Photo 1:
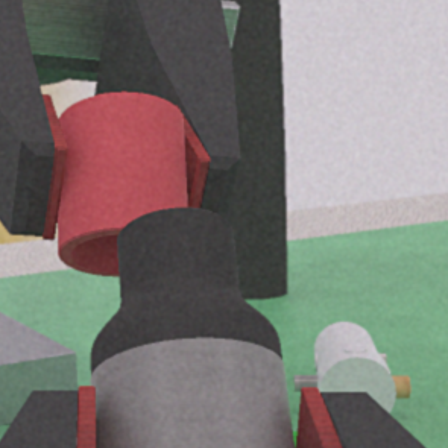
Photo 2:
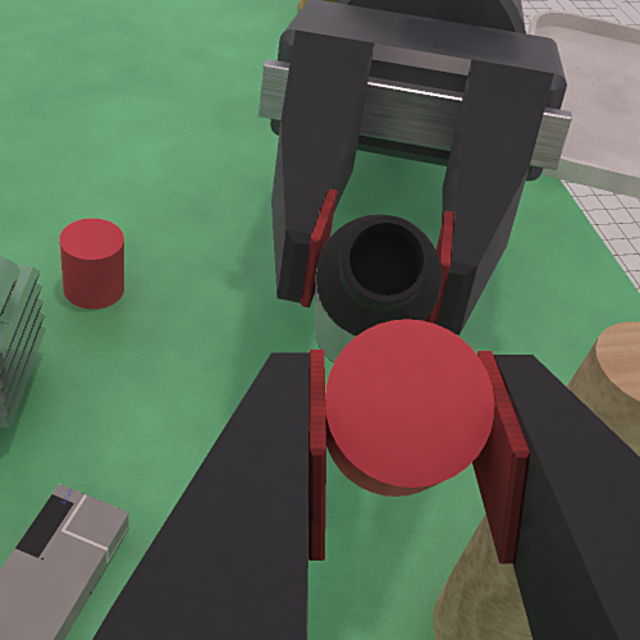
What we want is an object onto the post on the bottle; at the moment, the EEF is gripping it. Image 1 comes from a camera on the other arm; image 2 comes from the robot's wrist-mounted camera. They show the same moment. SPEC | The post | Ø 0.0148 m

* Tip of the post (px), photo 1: (174,236)
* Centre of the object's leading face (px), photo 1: (123,254)
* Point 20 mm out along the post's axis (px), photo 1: (163,107)
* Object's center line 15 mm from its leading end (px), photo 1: (121,167)
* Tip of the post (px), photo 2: (386,258)
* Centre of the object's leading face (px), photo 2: (393,424)
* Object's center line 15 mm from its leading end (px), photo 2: (403,410)
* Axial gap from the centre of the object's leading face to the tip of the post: 11.7 mm
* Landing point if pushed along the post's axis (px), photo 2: (386,425)
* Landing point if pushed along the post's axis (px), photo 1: (127,323)
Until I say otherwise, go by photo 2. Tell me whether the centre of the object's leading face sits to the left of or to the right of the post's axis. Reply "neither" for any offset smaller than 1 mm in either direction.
neither
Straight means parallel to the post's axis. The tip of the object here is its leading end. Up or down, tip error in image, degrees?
Down 7°
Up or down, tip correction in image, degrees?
Up 7°
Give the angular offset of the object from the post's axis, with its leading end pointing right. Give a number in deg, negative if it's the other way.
0
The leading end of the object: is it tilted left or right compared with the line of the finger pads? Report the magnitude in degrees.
0 deg
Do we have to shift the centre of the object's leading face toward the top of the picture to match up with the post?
Yes
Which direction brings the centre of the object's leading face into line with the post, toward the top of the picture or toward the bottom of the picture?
Up
